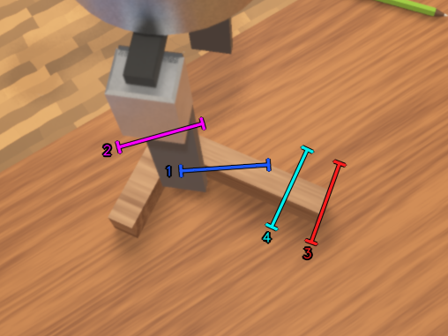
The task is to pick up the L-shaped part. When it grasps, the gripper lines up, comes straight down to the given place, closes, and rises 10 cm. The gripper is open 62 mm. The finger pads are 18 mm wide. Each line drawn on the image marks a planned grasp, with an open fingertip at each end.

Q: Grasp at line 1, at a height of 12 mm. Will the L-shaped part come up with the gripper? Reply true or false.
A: false
